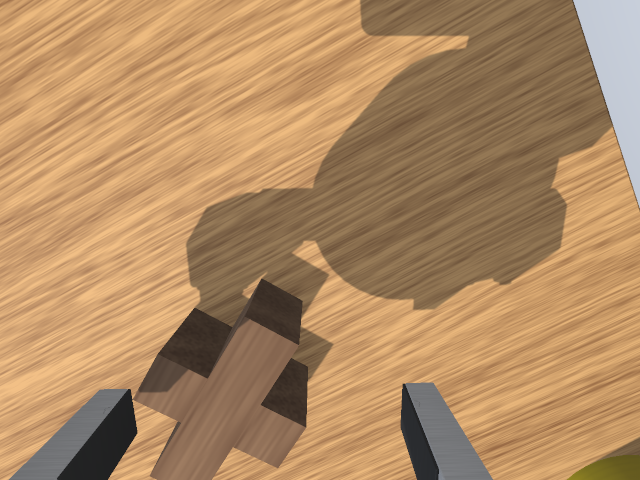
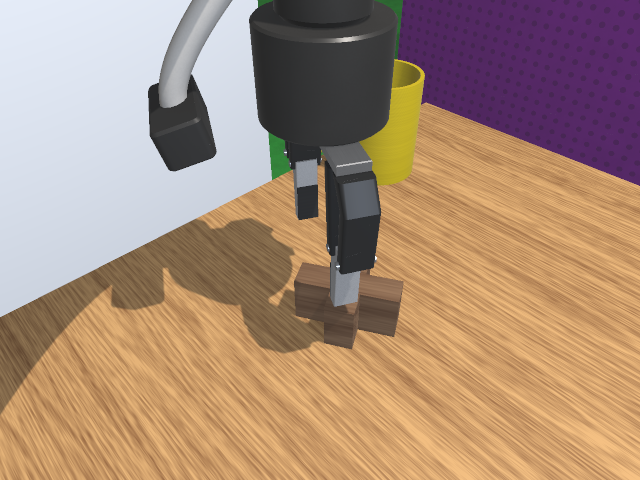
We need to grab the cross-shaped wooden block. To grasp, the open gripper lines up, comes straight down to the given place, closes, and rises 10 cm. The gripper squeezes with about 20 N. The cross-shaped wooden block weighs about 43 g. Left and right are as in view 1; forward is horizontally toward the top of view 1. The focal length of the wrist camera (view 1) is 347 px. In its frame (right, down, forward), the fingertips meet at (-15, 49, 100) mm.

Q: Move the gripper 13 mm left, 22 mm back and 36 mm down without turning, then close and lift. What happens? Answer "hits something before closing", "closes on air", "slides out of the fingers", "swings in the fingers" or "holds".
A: holds

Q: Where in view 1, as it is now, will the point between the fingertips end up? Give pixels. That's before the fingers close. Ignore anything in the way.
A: (250, 392)

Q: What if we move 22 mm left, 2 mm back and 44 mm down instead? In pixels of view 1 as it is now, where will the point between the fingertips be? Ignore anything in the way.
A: (229, 337)

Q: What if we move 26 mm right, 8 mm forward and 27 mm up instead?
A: (377, 464)
